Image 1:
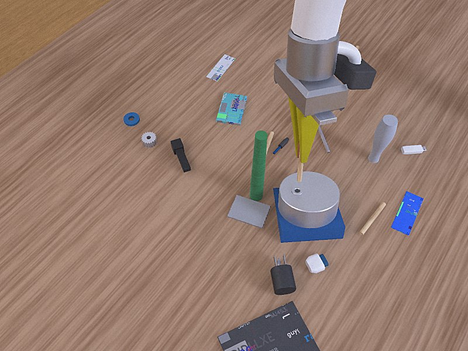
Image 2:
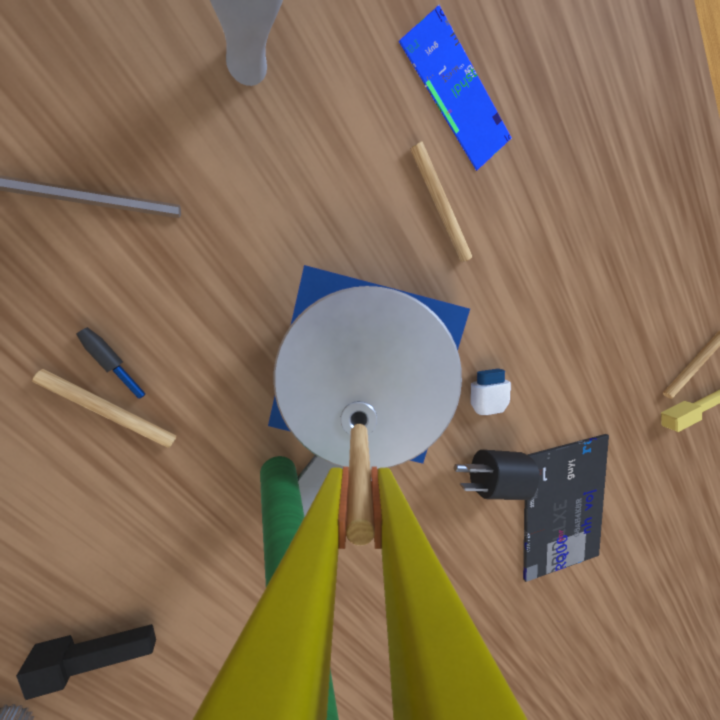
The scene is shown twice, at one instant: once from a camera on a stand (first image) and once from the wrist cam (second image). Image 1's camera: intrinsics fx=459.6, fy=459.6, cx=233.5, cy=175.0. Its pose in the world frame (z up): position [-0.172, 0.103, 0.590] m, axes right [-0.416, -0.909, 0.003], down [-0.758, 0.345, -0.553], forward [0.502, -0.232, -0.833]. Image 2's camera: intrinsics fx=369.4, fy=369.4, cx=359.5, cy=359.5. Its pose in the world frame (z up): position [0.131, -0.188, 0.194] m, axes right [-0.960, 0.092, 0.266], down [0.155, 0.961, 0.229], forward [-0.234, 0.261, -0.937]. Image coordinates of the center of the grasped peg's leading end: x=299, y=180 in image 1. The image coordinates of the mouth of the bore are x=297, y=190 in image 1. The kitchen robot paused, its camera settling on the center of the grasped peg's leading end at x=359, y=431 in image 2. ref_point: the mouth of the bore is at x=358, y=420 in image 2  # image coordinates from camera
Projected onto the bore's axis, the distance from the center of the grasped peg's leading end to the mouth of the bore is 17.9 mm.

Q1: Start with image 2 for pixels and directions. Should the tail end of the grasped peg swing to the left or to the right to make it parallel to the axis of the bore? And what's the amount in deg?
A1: 0°
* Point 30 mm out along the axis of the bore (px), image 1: x=298, y=174
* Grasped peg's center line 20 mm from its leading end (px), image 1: x=300, y=169
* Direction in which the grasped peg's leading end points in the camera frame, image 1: [0.02, 0.75, 0.66]
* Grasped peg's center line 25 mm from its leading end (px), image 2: x=359, y=459
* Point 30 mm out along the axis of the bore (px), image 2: x=358, y=446
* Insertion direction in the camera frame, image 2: [0.00, -0.17, 0.99]
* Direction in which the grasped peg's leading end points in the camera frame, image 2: [-0.01, -0.17, 0.98]
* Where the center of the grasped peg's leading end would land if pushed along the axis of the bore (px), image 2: x=359, y=417
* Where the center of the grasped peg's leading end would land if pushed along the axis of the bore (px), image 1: x=298, y=190
